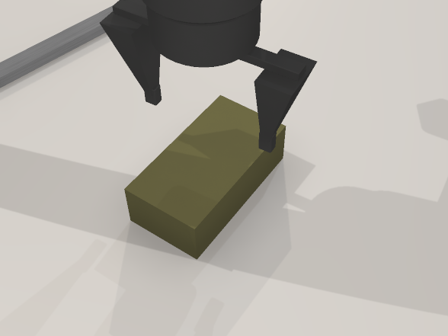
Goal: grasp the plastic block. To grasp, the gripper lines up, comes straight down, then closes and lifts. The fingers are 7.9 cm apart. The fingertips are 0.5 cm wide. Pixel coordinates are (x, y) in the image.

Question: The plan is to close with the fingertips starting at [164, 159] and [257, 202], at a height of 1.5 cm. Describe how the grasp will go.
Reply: It's held firmly, and lifts cleanly.
